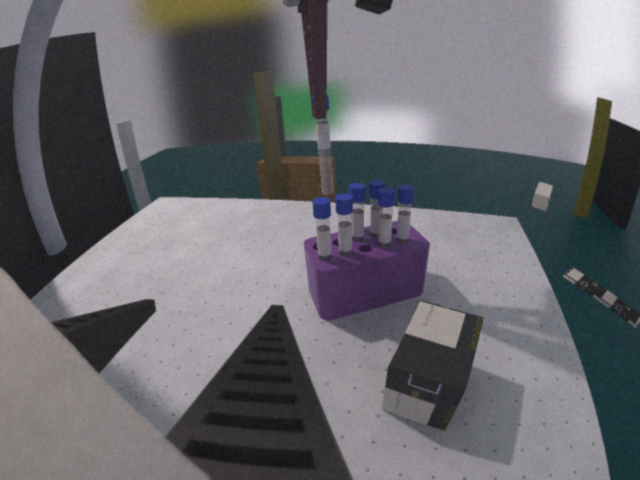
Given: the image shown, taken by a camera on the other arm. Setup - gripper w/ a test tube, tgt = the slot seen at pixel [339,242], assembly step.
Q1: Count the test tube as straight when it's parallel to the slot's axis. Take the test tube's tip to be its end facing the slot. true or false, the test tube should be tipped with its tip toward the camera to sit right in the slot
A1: true
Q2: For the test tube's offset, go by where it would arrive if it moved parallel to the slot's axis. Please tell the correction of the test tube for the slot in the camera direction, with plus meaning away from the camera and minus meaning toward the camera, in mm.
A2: -36 mm
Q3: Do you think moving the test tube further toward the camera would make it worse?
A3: No
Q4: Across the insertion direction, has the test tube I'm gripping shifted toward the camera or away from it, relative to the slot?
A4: It has shifted away from the camera.
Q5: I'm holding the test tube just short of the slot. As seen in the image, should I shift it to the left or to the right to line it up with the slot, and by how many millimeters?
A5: To the right, 7 mm
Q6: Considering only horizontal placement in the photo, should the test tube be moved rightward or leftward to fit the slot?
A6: It should be moved rightward.
